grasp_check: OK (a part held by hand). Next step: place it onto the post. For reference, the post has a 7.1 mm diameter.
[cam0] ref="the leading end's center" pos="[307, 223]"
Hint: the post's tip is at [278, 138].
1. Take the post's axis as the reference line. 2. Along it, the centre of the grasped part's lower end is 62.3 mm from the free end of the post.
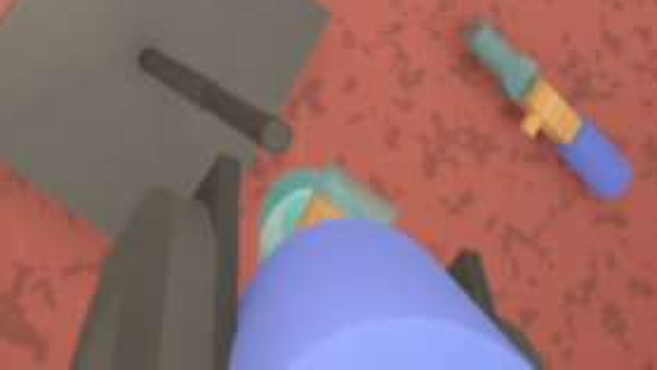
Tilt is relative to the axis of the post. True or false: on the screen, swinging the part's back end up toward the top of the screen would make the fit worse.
True
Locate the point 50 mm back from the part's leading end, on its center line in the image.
[336, 316]
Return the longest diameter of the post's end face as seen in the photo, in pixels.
29 px
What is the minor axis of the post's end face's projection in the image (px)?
24 px
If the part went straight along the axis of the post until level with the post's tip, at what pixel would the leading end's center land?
[208, 142]
